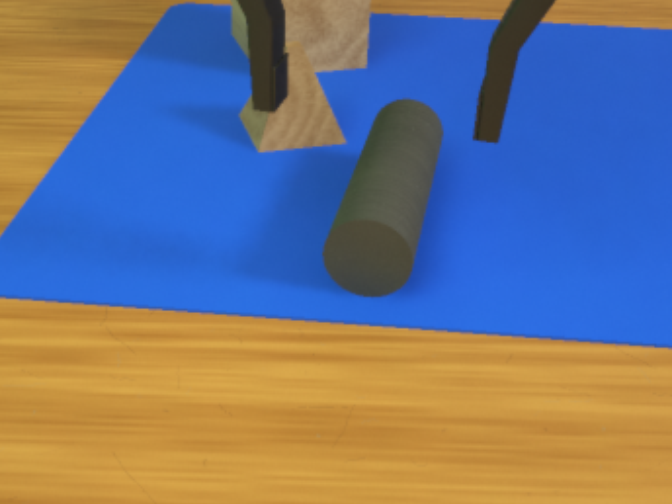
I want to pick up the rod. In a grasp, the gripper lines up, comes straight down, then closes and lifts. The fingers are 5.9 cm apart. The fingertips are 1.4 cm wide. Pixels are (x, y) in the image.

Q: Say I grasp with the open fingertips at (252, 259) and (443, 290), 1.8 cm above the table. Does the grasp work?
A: No
